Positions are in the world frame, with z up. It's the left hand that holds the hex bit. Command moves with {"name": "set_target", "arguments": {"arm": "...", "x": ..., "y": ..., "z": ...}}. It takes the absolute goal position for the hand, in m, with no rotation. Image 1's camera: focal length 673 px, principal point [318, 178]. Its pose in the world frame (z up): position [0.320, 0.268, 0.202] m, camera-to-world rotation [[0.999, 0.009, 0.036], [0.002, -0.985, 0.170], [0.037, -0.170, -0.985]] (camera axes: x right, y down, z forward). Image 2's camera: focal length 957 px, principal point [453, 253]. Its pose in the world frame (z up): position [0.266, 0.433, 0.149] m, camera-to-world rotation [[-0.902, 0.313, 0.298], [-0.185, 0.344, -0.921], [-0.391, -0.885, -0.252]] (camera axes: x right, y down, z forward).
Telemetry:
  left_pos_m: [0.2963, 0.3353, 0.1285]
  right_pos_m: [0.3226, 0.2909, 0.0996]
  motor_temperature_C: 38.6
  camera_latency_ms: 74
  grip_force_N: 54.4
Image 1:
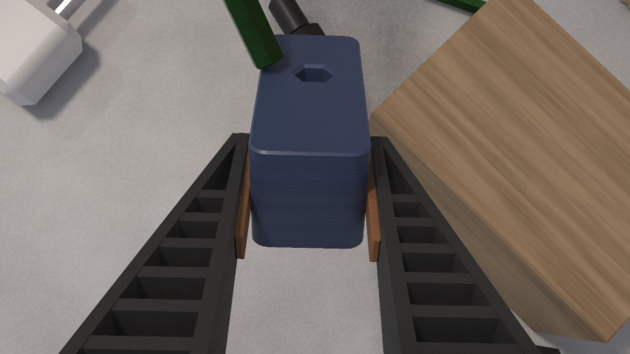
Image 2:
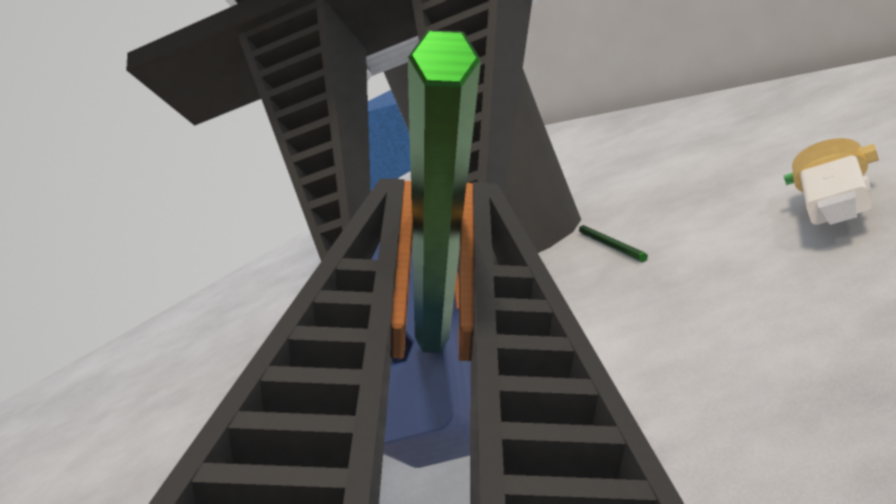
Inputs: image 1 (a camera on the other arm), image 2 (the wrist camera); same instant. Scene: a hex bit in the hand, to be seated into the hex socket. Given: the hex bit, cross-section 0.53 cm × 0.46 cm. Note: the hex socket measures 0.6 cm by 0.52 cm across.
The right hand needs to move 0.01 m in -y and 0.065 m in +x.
{"name": "set_target", "arguments": {"arm": "right", "x": 0.3876, "y": 0.2809, "z": 0.0996}}
